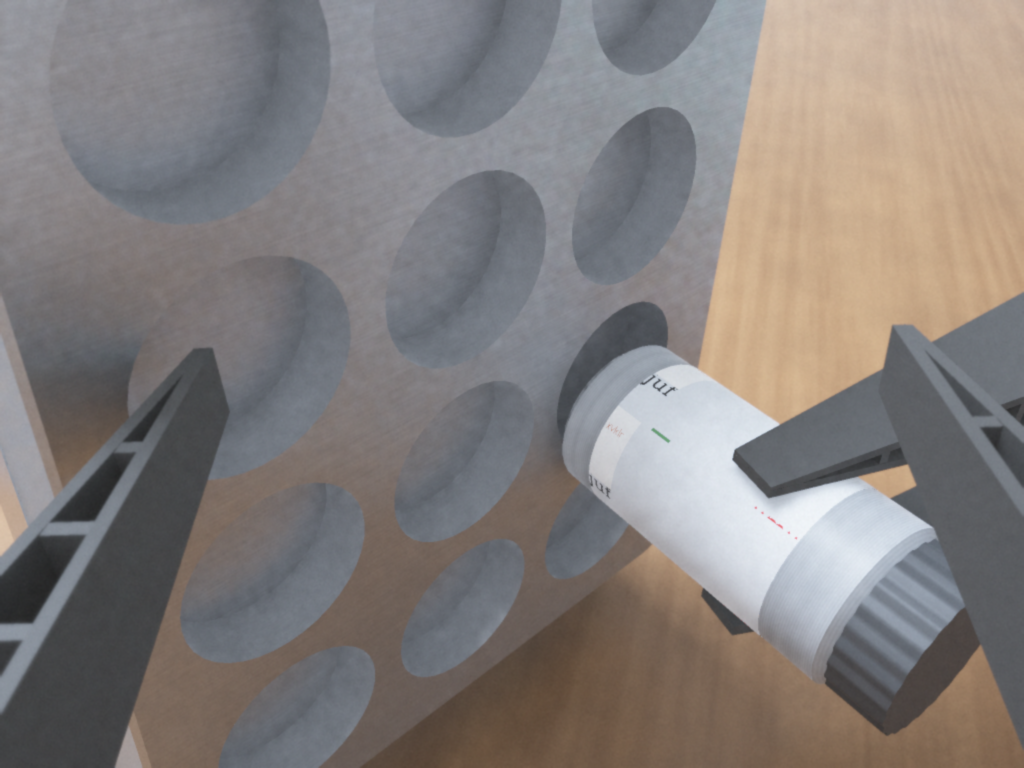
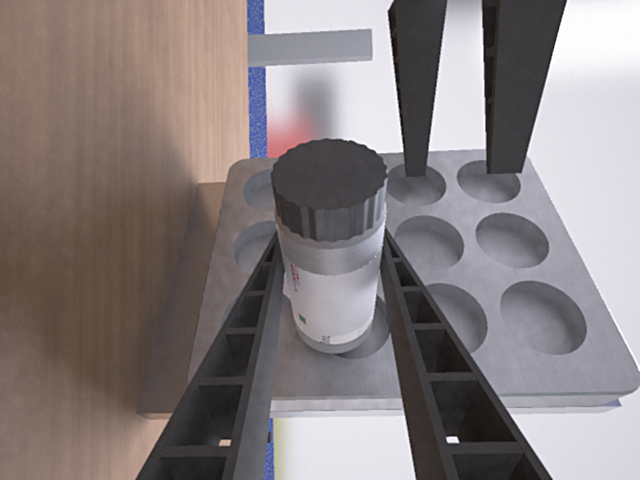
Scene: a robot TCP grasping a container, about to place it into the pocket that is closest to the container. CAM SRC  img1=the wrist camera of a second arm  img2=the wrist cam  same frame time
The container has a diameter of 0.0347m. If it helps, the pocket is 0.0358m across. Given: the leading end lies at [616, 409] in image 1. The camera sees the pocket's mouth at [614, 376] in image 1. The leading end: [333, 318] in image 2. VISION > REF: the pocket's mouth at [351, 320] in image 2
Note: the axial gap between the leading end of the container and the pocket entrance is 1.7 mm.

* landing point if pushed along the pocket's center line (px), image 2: [333, 320]
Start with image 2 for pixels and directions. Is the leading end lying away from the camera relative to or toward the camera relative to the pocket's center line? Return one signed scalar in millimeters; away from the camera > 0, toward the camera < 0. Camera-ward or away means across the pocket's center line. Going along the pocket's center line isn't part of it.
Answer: -1
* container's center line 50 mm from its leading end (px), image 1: [794, 545]
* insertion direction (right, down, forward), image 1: [-0.69, -0.46, 0.56]
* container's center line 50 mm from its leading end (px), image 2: [331, 246]
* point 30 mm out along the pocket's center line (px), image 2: [353, 288]
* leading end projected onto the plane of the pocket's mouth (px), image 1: [611, 406]
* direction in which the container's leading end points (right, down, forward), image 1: [-0.61, -0.49, 0.62]
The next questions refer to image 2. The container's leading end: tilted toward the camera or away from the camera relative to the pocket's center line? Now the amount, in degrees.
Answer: toward, 5.8 degrees
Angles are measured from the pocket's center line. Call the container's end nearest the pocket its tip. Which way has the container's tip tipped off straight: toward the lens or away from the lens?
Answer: Toward the lens, by 5.8°.
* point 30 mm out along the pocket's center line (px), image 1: [726, 445]
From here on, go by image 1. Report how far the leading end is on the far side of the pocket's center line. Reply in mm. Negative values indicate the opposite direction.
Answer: 6
